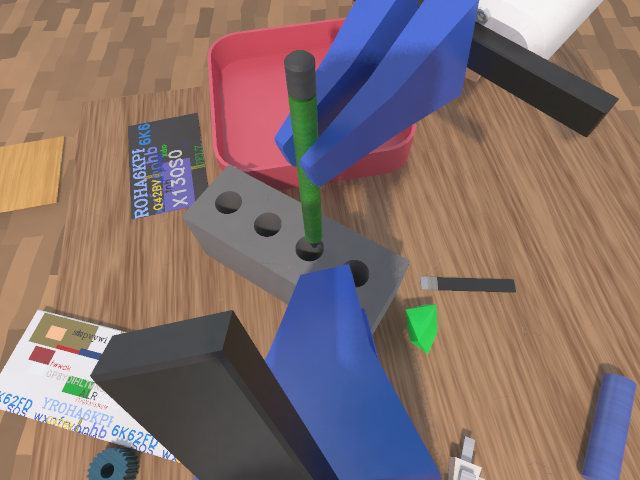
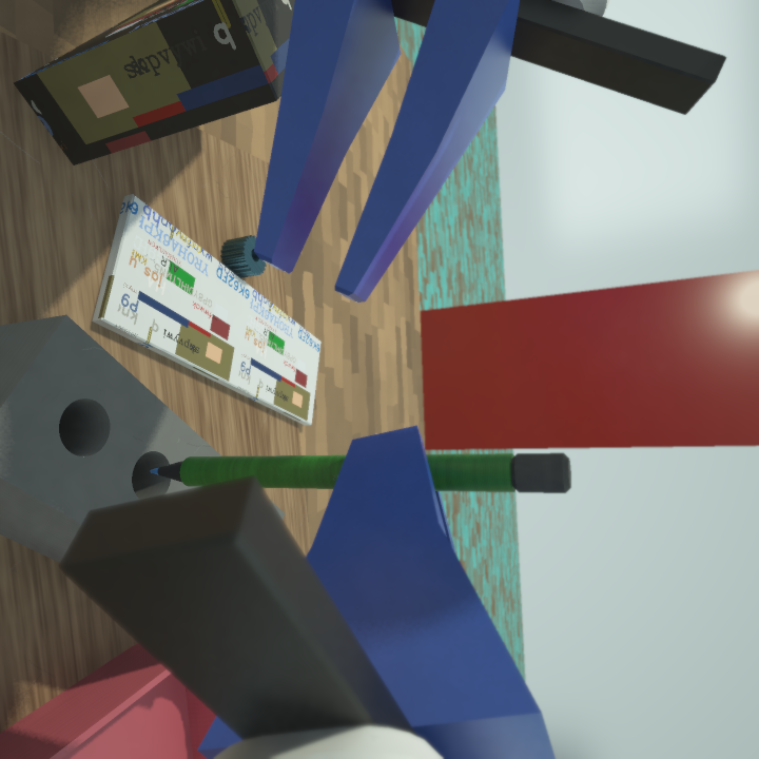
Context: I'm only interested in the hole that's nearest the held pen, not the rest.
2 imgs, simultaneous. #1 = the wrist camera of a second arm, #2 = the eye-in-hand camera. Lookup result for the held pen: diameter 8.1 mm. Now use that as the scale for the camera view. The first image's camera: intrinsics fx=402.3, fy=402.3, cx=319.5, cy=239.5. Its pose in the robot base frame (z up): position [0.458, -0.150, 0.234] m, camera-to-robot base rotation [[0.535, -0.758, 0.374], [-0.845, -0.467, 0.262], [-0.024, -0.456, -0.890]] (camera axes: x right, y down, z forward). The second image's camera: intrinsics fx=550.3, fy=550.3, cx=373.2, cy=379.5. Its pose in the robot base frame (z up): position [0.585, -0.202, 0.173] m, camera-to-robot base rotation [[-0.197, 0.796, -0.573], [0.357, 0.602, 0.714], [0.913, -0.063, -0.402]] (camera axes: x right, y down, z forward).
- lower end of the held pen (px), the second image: (151, 471)
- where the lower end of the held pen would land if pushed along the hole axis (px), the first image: (314, 251)
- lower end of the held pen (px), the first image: (314, 249)
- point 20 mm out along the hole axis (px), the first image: (307, 229)

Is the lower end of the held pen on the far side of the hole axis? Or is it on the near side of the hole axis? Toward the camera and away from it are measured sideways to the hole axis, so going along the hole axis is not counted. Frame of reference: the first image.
near side

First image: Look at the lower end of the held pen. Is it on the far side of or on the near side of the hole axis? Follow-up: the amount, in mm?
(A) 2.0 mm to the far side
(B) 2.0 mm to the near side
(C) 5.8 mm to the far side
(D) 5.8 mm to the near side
B
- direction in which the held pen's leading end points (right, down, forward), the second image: [-0.91, 0.06, 0.40]
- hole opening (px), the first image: (309, 248)

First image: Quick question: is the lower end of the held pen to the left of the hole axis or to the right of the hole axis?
right

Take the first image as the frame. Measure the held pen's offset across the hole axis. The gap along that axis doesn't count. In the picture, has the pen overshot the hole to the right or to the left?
It has overshot to the right.
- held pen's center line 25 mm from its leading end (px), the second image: (221, 471)

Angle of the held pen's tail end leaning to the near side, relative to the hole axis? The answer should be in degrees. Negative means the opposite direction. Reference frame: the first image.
0.0

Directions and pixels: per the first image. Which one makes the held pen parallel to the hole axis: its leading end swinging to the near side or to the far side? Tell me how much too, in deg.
0.0°
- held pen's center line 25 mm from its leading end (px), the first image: (312, 225)
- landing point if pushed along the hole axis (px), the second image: (145, 471)
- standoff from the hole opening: 2.3 mm
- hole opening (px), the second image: (152, 476)

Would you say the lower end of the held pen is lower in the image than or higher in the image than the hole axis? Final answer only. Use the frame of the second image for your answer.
higher

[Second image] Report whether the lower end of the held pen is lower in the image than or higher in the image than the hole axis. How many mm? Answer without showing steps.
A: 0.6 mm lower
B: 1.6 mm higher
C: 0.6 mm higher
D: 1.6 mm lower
B
